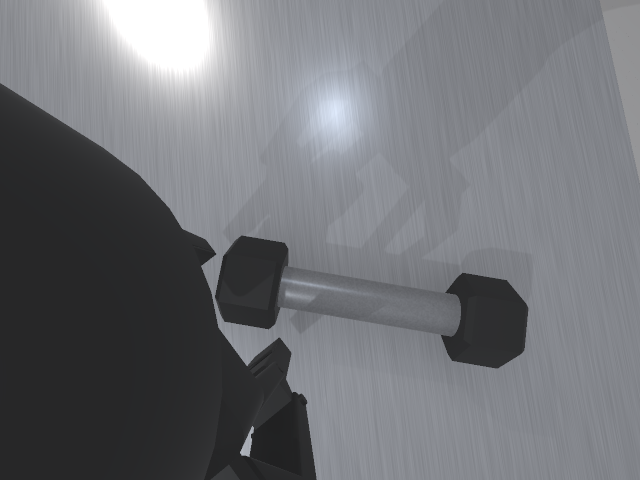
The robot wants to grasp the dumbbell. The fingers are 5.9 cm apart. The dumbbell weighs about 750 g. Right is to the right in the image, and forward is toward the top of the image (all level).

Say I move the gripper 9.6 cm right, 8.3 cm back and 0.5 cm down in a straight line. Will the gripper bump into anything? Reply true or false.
true
